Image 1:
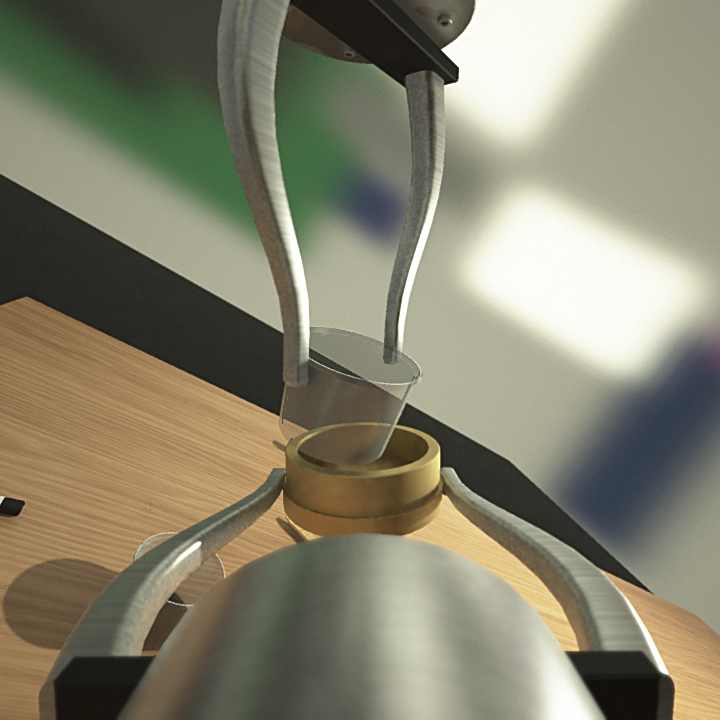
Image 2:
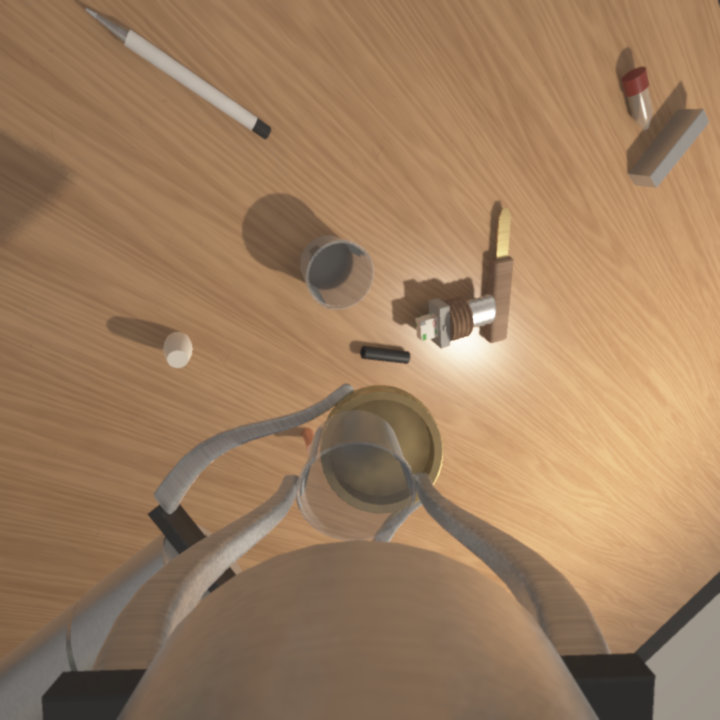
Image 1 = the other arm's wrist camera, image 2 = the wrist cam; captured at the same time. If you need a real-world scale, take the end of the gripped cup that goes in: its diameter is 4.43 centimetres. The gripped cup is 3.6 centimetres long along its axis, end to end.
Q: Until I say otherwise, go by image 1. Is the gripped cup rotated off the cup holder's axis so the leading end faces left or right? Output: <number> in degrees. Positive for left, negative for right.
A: 16

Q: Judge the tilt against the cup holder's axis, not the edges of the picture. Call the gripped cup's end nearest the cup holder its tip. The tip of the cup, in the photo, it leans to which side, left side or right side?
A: left

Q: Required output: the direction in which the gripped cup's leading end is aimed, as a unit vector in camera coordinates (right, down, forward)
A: [-0.29, 0.90, 0.32]

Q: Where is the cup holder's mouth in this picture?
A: (362, 444)

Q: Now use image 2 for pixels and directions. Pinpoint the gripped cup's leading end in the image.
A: (354, 448)

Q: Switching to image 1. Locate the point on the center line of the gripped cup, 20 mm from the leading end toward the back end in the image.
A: (346, 388)

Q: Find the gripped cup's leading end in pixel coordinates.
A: (332, 431)

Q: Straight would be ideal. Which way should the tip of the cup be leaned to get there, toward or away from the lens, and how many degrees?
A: Toward the lens, 12°

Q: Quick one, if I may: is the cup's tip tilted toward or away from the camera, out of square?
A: Away

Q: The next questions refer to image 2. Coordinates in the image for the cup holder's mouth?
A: (382, 452)

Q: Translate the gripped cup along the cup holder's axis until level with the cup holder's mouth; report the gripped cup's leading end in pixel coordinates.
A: (354, 444)

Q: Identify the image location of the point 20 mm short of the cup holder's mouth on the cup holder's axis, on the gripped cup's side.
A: (384, 461)

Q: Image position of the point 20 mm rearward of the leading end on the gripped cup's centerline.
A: (355, 471)

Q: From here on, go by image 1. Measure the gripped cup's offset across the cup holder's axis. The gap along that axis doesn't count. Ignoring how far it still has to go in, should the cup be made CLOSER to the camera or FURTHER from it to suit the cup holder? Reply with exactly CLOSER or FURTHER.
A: FURTHER

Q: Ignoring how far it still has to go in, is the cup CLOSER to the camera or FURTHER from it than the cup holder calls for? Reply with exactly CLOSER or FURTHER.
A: CLOSER

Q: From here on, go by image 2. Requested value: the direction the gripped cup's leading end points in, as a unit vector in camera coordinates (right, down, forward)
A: [-0.06, -0.36, 0.93]

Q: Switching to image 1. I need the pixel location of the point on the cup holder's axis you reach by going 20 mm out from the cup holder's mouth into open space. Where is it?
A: (362, 399)

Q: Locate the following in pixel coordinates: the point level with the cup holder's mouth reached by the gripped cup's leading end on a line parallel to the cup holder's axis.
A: (333, 452)

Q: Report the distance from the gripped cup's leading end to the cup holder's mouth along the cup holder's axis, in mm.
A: 9 mm

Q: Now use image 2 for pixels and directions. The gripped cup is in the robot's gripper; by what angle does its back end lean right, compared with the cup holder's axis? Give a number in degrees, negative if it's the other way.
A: 1

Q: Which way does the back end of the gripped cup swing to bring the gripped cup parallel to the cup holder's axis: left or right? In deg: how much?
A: left, 1°
